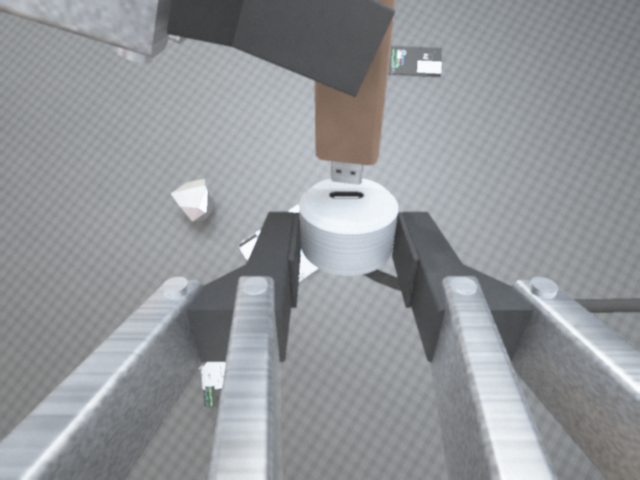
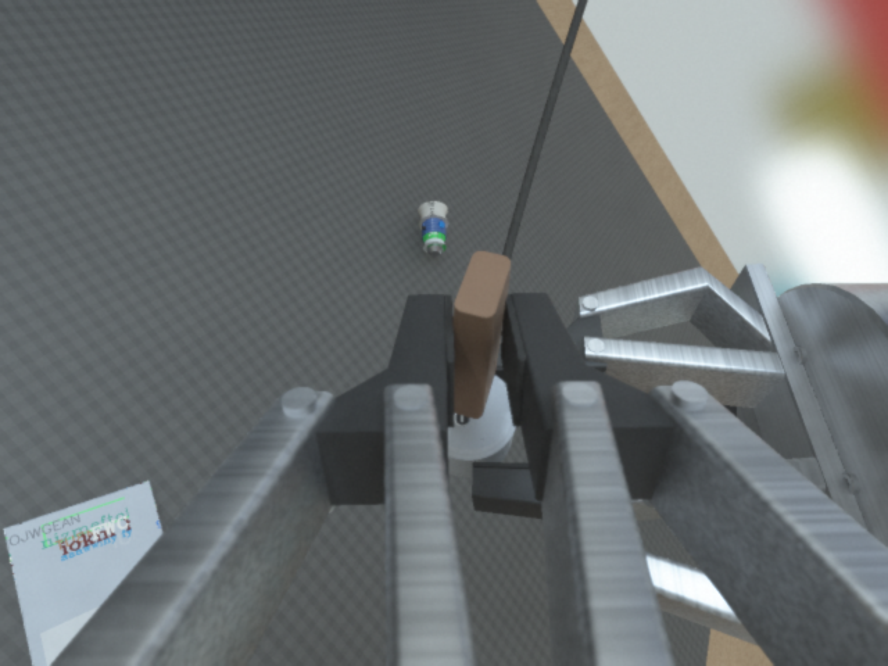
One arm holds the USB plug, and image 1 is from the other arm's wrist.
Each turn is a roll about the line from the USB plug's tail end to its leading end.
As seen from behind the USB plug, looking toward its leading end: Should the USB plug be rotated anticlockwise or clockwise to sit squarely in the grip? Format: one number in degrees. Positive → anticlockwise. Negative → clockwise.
18.5

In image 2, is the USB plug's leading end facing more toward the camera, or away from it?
Away
